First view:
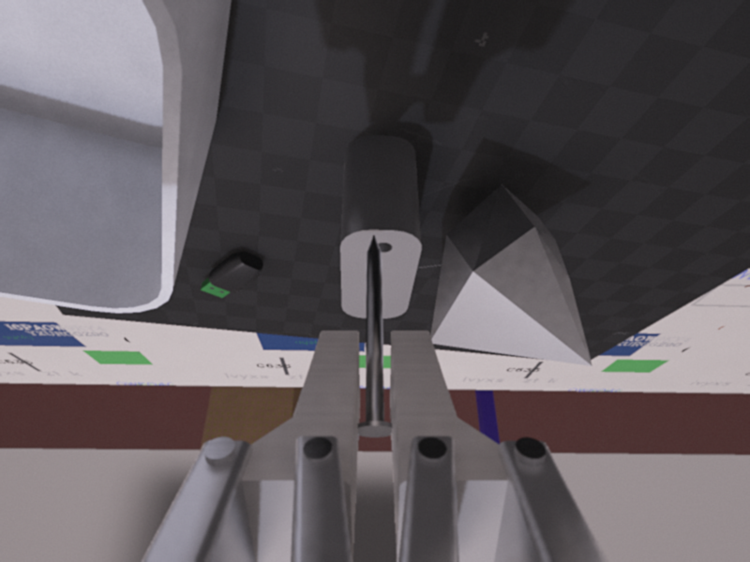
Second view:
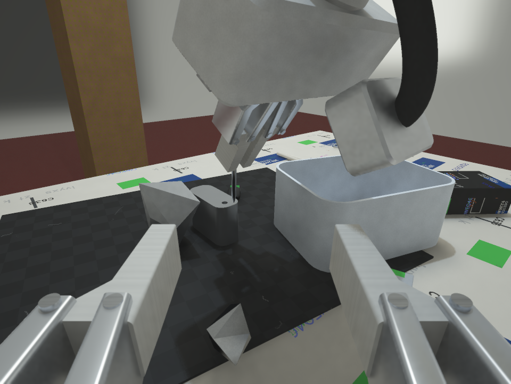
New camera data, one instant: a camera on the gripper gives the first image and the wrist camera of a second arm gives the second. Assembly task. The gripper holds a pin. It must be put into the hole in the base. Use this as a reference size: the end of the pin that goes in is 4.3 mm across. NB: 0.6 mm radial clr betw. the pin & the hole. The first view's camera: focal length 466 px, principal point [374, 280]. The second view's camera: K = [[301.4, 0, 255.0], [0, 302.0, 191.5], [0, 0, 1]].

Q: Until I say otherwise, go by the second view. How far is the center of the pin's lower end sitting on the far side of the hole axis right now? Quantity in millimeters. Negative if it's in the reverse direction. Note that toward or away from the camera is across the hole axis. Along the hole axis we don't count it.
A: -5.6
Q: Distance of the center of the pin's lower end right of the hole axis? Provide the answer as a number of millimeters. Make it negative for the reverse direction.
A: 8.2
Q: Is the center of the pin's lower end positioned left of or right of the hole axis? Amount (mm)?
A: 8.2 mm right
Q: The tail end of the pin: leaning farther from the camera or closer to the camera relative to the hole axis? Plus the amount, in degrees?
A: 2.0 degrees closer
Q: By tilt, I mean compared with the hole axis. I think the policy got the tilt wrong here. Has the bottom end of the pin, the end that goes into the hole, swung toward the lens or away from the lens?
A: away
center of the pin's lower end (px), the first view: [373, 235]
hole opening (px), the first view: [383, 247]
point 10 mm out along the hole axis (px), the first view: [383, 275]
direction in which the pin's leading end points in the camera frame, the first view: [-0.01, -0.84, 0.55]
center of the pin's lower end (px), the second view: [233, 202]
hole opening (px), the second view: [224, 202]
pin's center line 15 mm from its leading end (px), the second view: [233, 187]
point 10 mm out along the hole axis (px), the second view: [224, 192]
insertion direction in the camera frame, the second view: [-0.01, 0.92, 0.40]
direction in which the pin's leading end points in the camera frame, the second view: [-0.04, 0.90, 0.43]
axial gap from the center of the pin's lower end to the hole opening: 2.6 mm
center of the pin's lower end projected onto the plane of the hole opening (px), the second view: [233, 205]
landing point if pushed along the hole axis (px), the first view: [373, 228]
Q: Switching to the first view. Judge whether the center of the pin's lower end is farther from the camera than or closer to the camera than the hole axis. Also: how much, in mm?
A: 9.5 mm closer
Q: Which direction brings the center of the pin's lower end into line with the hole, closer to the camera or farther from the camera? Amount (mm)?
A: 9.5 mm farther
